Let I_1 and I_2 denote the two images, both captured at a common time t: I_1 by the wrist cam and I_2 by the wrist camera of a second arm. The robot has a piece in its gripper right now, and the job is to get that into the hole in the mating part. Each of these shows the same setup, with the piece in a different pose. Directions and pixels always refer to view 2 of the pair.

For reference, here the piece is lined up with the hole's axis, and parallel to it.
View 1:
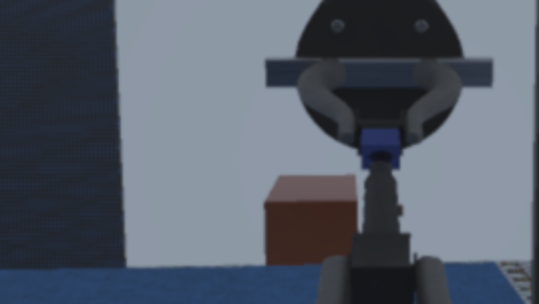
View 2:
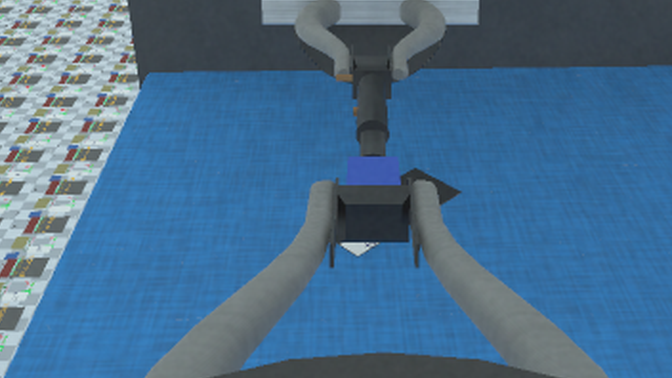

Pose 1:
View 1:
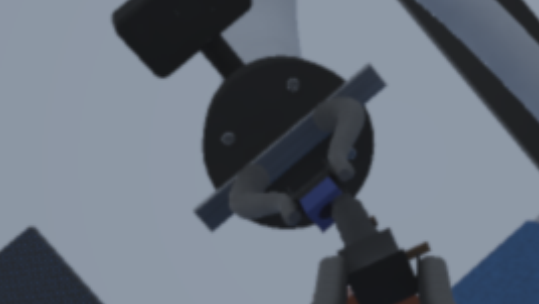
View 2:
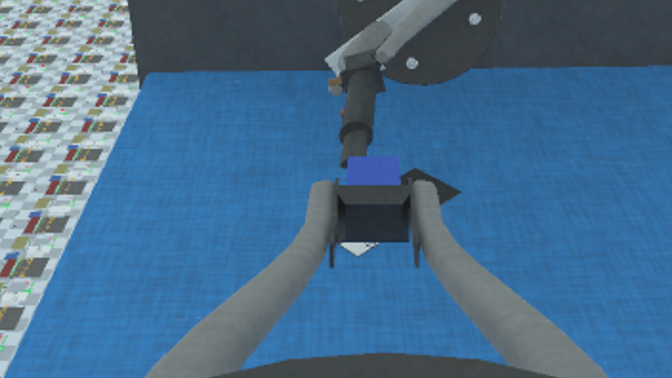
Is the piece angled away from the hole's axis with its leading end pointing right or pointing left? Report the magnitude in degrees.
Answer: 2° left
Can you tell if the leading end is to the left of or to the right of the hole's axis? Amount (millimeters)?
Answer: 5 mm left
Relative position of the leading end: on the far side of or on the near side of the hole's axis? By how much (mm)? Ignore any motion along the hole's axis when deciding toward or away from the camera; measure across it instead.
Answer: 1 mm to the near side
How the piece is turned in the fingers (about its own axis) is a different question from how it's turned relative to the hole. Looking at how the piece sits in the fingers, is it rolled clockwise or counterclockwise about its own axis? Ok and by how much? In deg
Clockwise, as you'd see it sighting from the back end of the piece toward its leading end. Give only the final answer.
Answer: 23° counterclockwise
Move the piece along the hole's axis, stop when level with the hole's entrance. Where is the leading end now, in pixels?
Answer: [352, 167]
